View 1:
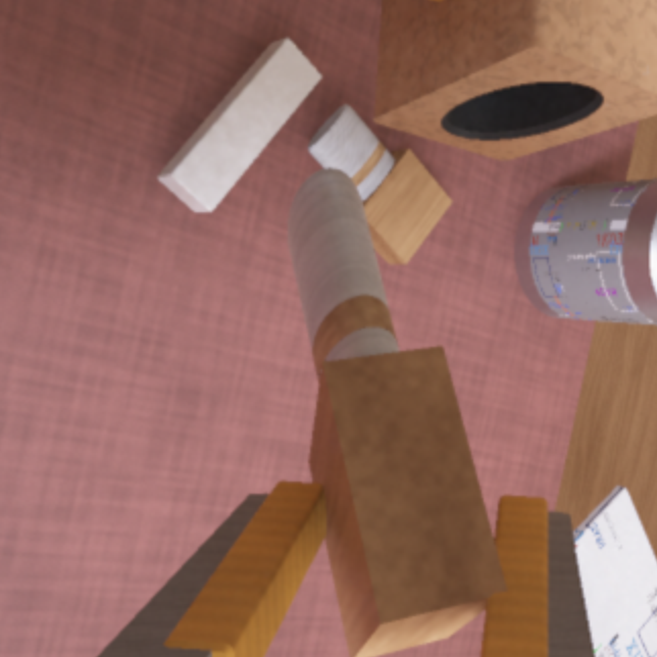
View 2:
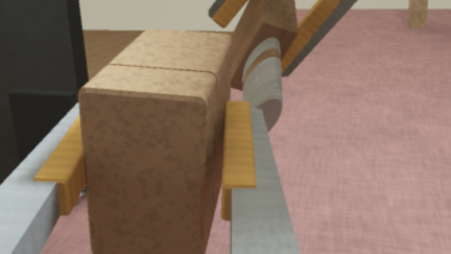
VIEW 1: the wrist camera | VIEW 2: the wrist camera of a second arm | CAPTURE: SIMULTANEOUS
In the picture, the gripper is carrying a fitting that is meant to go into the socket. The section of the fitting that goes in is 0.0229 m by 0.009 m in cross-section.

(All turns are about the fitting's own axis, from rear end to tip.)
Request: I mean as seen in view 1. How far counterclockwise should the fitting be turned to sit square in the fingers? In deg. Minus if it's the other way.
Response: 14.2

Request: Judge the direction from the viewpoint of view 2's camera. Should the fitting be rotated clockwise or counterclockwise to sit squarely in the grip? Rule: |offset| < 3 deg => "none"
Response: Clockwise

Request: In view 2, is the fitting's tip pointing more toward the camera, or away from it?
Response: Toward

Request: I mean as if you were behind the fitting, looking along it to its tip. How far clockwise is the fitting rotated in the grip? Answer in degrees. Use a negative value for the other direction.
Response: 14.2

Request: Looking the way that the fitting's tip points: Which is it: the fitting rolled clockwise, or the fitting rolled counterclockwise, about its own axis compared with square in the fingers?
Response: Clockwise
